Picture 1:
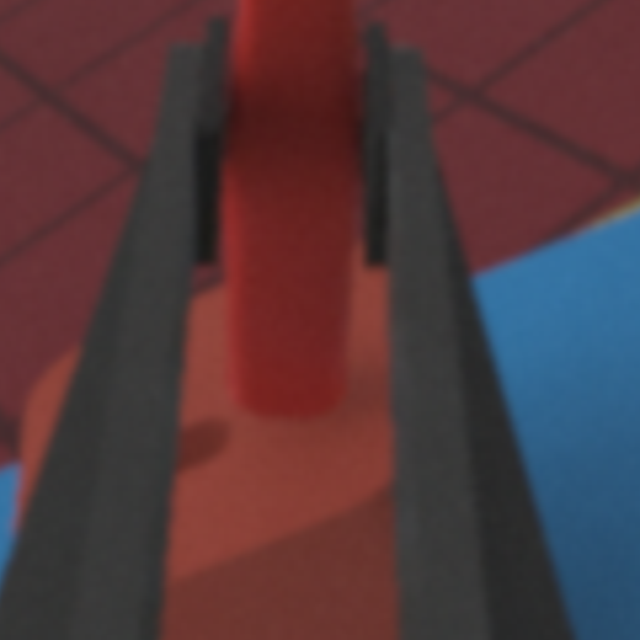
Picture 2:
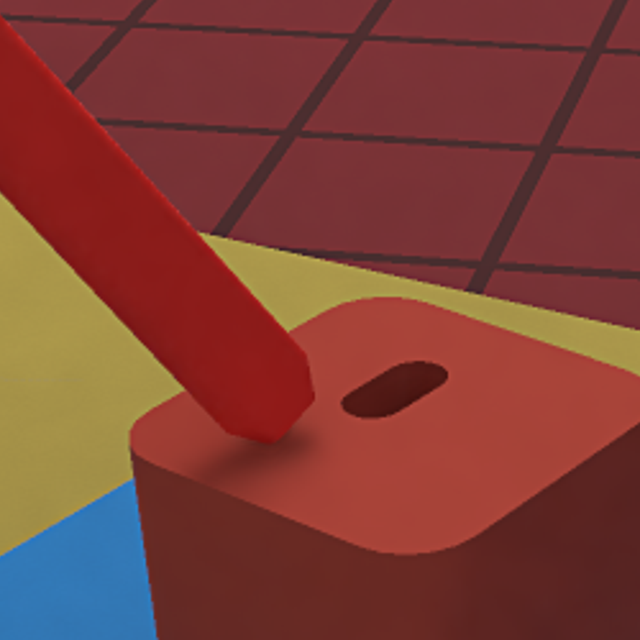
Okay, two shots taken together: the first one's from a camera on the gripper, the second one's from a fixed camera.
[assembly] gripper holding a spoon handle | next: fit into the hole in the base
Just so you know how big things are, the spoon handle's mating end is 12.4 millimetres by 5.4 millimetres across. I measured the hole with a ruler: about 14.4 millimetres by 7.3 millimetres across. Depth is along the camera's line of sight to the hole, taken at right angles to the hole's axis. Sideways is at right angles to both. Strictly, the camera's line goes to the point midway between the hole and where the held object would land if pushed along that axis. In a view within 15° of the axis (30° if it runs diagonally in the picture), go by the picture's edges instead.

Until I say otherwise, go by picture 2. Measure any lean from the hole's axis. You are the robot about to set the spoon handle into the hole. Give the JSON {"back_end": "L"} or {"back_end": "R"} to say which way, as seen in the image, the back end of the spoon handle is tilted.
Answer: {"back_end": "L"}
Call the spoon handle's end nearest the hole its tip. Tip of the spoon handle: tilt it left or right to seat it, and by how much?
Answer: Left by 35°
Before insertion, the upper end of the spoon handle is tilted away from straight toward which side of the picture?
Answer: Left
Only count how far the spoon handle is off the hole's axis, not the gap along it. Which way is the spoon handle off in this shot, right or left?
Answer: It's off to the left.
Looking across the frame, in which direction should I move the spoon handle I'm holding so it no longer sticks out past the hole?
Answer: To the right.
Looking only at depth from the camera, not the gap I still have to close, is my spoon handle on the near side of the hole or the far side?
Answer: It's on the near side.
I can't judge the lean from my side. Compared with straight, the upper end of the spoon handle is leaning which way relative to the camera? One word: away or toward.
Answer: away
